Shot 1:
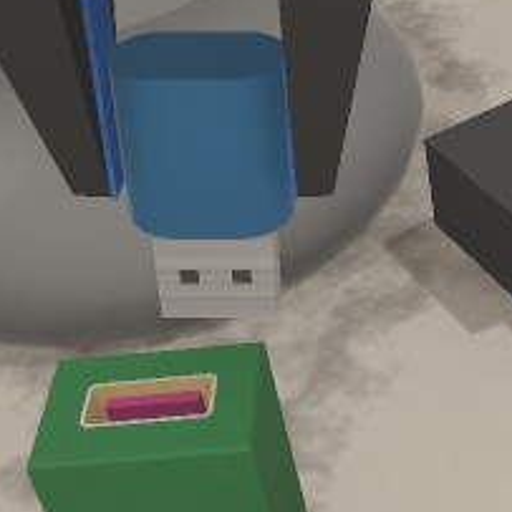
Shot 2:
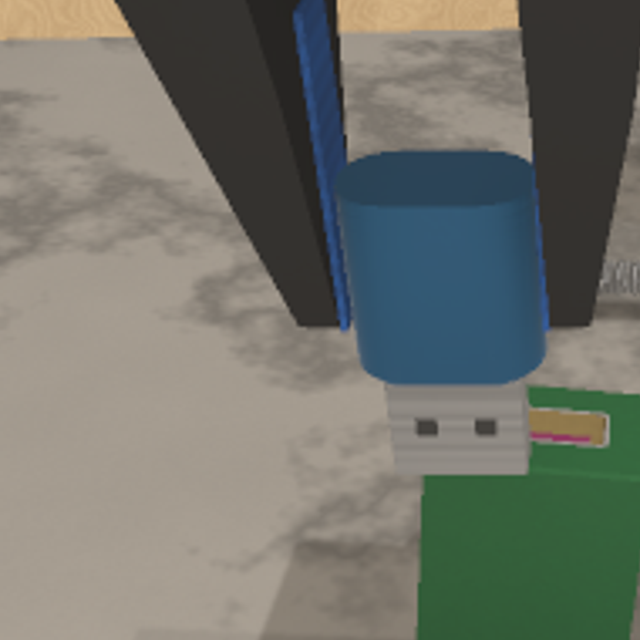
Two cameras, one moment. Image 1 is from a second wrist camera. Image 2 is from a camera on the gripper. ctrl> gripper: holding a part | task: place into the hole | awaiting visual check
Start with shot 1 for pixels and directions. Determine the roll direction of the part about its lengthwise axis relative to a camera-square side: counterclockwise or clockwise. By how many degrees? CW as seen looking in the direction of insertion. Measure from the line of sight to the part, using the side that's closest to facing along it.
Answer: 11 deg clockwise

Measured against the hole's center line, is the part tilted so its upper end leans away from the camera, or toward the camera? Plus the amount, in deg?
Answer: 1 deg away

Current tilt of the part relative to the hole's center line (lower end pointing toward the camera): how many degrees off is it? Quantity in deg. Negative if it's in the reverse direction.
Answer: 1

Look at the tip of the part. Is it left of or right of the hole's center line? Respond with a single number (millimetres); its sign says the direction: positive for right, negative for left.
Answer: 9.7

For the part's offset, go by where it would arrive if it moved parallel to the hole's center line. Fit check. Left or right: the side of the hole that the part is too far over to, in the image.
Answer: Right

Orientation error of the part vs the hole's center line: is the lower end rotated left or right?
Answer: Left

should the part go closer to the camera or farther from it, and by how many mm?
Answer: closer to the camera, 7.3 mm
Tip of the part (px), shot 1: (222,305)
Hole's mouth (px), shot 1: (149,400)
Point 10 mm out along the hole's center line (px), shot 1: (125,327)
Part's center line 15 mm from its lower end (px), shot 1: (211,187)
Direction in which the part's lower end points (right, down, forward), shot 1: [0.00, 0.85, 0.53]
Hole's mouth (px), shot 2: (543,425)
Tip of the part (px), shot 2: (464,460)
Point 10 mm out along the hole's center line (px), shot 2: (550,341)
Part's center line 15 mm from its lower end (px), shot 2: (451,327)
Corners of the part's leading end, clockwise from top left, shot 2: (403,445), (531,445), (527,477), (395,477)
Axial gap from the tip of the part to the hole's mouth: 2.5 mm
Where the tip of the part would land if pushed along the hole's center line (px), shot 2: (463,482)
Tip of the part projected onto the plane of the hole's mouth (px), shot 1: (227,323)
